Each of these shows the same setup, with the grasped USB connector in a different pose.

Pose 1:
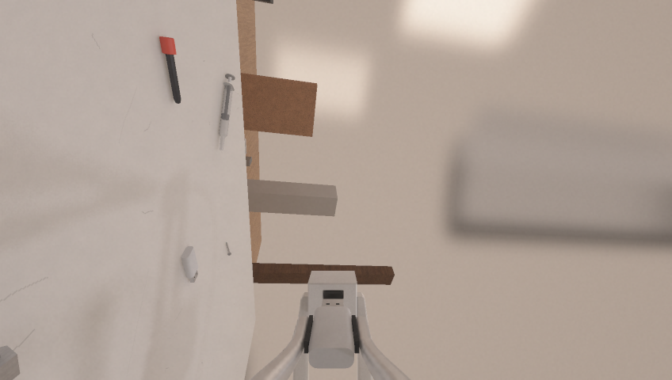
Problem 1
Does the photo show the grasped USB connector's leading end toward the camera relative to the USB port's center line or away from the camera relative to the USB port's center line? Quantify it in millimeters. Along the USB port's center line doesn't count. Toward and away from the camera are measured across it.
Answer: 0.0 mm
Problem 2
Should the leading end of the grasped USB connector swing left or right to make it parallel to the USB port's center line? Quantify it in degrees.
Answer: 0.0°
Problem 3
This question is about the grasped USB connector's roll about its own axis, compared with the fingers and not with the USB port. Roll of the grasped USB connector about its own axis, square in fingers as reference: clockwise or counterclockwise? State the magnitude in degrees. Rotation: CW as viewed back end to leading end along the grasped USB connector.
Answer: 0.0°
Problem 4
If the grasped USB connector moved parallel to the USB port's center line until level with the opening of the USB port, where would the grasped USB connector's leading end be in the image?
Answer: (333,294)

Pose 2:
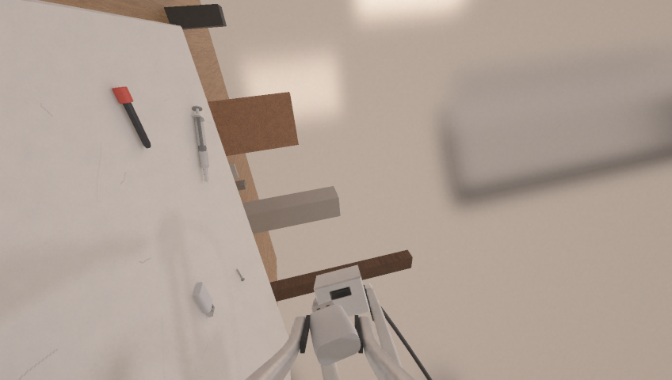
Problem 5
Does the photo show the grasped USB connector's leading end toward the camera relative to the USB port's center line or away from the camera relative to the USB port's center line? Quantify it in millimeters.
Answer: Away, 3.1 mm
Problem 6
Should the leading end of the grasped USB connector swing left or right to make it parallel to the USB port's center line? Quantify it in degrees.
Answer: Right, 10.8°
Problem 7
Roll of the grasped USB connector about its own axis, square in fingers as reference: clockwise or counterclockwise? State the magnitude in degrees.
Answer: Counterclockwise, 15.5°
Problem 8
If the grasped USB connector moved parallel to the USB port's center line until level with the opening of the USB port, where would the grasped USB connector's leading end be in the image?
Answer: (323,297)

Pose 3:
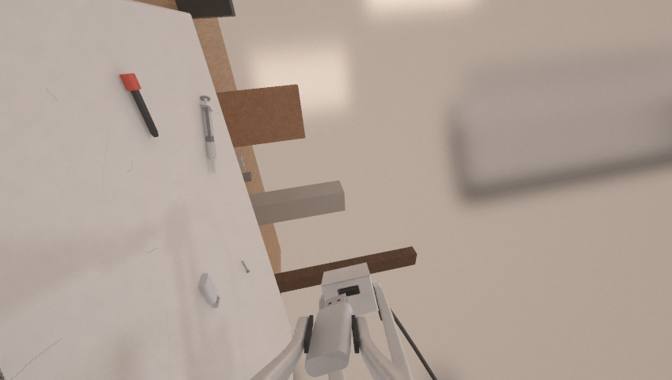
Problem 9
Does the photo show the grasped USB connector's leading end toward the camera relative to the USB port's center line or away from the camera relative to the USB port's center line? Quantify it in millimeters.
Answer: Away, 1.3 mm
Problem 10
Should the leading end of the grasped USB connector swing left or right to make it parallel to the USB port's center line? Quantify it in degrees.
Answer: Left, 4.2°
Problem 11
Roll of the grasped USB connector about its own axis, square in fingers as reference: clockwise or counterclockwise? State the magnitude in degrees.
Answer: Counterclockwise, 22.3°
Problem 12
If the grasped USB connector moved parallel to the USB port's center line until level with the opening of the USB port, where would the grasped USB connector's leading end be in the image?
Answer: (337,293)

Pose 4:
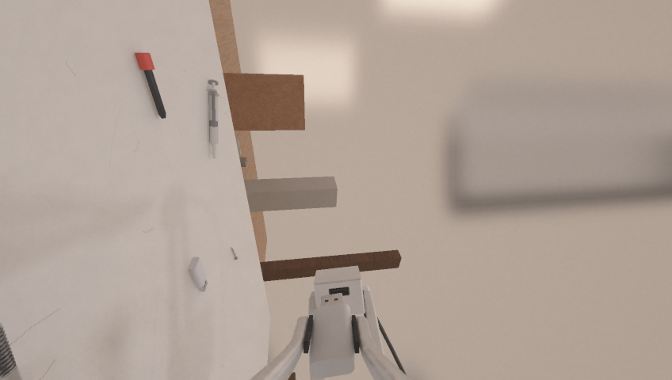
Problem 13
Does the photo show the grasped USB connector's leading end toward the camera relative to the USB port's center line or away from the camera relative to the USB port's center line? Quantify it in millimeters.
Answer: Toward, 3.8 mm
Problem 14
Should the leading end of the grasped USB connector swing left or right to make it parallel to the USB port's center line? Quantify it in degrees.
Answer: Right, 0.6°
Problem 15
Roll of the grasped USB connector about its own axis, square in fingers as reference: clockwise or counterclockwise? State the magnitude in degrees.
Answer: Counterclockwise, 9.3°
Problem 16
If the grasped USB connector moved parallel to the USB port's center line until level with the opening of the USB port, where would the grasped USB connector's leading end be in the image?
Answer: (332,286)

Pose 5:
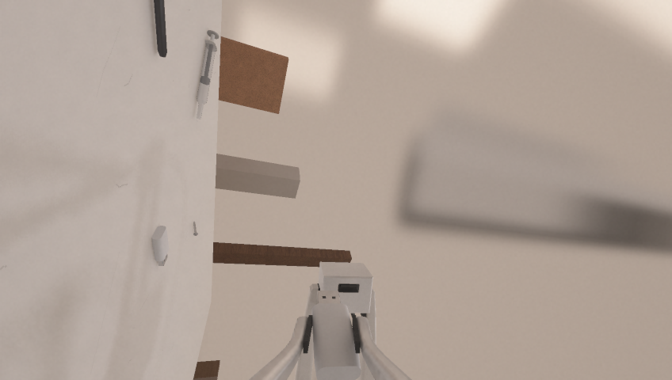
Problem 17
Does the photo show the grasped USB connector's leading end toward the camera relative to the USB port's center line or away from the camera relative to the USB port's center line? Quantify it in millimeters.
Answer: Toward, 4.8 mm
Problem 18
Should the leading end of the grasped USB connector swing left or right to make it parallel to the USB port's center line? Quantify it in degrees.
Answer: Left, 5.4°
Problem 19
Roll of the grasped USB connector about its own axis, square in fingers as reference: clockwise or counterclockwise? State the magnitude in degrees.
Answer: Clockwise, 7.0°
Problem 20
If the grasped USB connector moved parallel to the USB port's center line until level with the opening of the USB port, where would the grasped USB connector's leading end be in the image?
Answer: (326,289)

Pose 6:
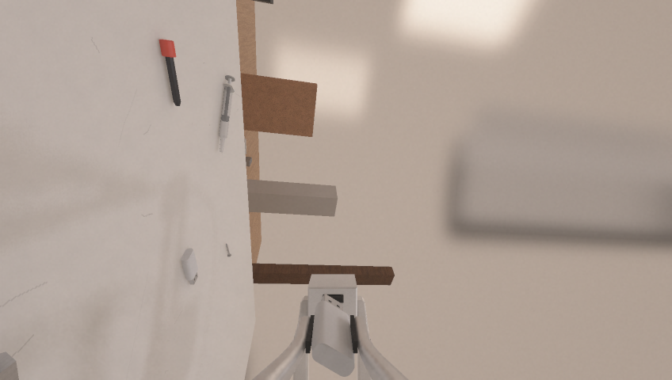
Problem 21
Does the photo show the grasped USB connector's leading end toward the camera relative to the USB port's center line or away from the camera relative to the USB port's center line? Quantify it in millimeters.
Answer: Toward, 2.9 mm
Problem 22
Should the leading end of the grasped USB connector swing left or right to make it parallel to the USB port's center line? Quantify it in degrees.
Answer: Right, 1.8°
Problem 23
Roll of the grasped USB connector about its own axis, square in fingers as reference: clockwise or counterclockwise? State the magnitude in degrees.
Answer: Clockwise, 31.9°
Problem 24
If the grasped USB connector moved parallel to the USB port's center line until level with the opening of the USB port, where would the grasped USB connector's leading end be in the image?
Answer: (332,293)

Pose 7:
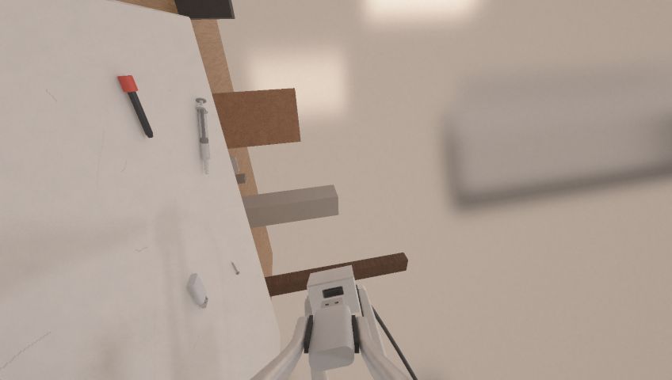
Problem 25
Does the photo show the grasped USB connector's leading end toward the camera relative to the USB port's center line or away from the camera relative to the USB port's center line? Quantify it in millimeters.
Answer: Away, 0.1 mm
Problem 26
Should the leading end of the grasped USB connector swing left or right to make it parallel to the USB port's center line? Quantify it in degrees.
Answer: Right, 0.1°
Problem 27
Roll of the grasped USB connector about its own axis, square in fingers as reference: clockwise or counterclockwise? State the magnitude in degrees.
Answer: Counterclockwise, 11.6°
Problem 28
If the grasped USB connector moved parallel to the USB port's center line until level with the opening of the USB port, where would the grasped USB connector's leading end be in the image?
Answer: (333,292)

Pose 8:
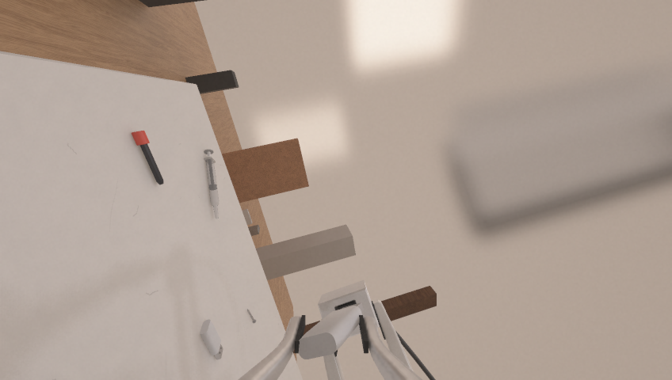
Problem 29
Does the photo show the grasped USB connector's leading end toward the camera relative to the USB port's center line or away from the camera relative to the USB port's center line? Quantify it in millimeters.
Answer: Toward, 1.4 mm
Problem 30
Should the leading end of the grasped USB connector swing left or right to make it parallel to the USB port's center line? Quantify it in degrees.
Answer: Left, 19.4°
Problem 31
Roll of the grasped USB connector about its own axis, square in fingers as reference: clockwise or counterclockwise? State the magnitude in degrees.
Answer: Counterclockwise, 20.3°
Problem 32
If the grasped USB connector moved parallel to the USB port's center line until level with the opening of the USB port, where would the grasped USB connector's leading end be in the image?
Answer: (353,305)
